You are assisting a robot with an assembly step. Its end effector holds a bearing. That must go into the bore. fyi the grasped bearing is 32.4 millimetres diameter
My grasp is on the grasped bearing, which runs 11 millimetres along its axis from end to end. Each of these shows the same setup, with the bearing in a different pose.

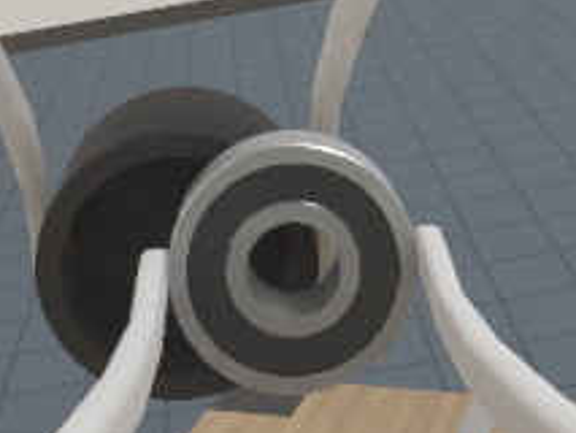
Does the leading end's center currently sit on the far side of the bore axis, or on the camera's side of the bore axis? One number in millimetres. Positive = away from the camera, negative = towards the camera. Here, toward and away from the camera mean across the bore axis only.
-5.4
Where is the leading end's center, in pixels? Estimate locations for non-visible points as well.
(291, 247)

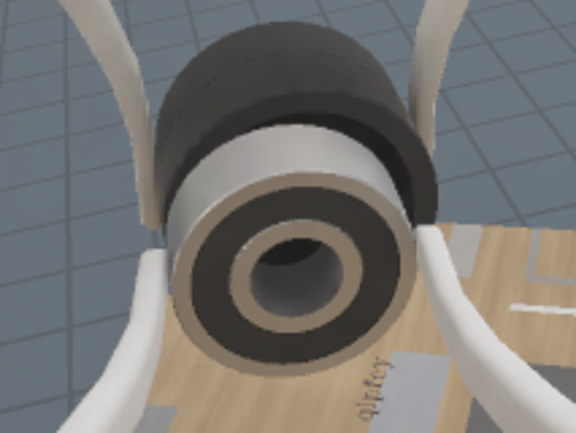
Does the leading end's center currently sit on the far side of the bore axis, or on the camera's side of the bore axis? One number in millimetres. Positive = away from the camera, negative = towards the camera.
-2.9
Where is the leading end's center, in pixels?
(284, 228)

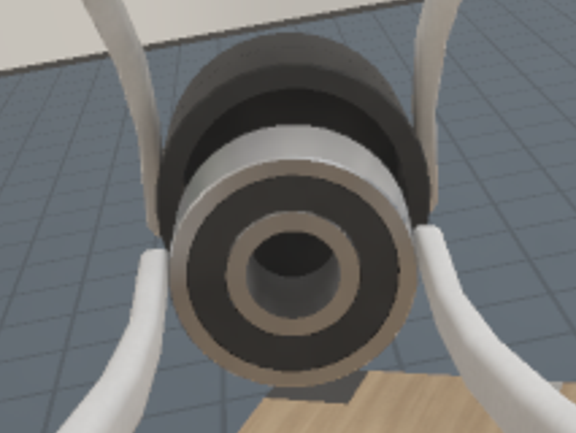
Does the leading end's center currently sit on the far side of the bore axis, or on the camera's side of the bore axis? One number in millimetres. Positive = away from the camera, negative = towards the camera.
2.0
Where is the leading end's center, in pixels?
(292, 236)

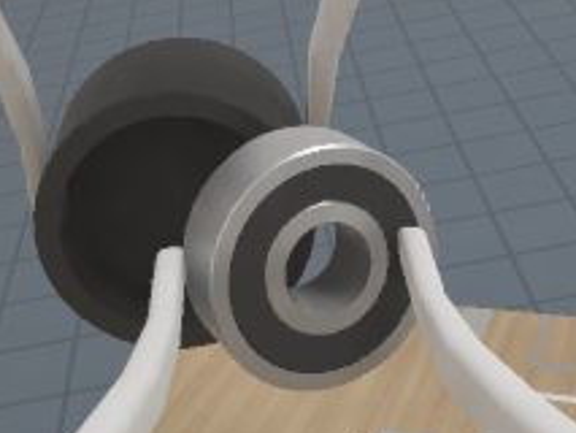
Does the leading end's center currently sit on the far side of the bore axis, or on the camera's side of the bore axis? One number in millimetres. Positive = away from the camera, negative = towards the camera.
-0.6
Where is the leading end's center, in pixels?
(295, 242)
